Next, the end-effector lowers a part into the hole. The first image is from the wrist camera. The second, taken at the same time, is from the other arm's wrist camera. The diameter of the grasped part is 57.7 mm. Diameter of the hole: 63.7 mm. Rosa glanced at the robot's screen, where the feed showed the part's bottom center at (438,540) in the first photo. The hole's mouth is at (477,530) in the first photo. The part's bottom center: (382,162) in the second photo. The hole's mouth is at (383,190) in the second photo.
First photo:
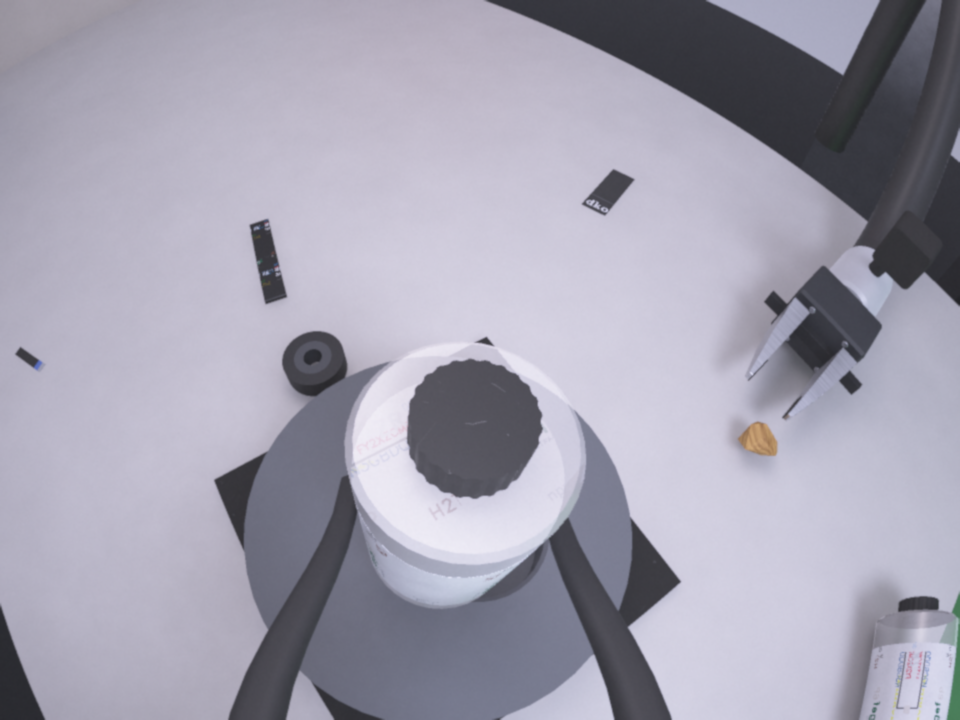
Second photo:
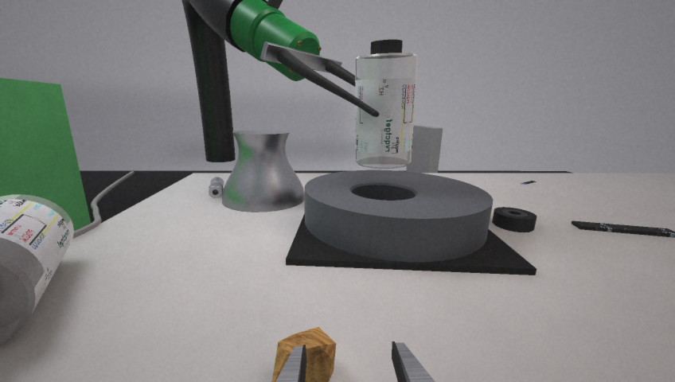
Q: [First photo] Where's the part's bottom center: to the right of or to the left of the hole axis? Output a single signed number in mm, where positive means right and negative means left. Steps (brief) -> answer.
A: Bottom at (438,540), hole at (477,530)
Gap along the axis ≈ 25.5 mm
Pushed straight in, it lands at (439,552)
Its miss has a component of 37.6 px left
Scale that way ≈ 2.18 px/mm
Offset = 37.6 / 2.18 = 17.2 mm
So: -17.2
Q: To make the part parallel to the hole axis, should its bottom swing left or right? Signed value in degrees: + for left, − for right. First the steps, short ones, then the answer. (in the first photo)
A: Bottom at (438,540)
50 mm back along its center line: (449,505)
If it were straight, that would be at (435,506)
The difference has a component of 13.7 px right
At about 3.12 px/mm, that's 13.7 / 3.12 = 4.4 mm
Its upper end leans asin(4.4 / 50) = 5° that way, so its bottom points left
So: -5
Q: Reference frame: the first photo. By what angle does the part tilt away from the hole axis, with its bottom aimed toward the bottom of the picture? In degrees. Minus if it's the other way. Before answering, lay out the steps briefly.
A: Bottom at (438,540)
50 mm back along its center line: (449,505)
If it were straight, that would be at (435,506)
The difference has a component of 1.2 px toward the top of the picture
At about 2.95 px/mm, that's 1.2 / 2.95 = 0.4 mm
Its upper end leans asin(0.4 / 50) = 0° that way
So: 0
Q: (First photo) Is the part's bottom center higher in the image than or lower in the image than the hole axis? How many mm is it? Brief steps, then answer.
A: Bottom at (438,540), hole at (477,530)
Gap along the axis ≈ 25.5 mm
Pushed straight in, it lands at (439,552)
Its miss has a component of 22.8 px toward the bottom of the picture
Scale that way ≈ 2.09 px/mm
Offset = 22.8 / 2.09 = 10.9 mm
So: 10.9 mm lower
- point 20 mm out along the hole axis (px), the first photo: (479,519)
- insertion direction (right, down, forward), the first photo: [-0.05, 0.54, 0.84]
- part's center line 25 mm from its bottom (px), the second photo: (383,138)
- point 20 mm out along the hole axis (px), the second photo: (384,171)
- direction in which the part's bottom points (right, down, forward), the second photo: [0.03, 0.94, 0.34]
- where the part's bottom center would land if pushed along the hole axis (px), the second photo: (381,185)
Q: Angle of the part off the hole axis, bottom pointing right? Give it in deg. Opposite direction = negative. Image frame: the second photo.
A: 2
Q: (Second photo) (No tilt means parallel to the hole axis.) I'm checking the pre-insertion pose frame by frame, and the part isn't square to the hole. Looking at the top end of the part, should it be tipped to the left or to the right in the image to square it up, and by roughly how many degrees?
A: To the right, about 2°
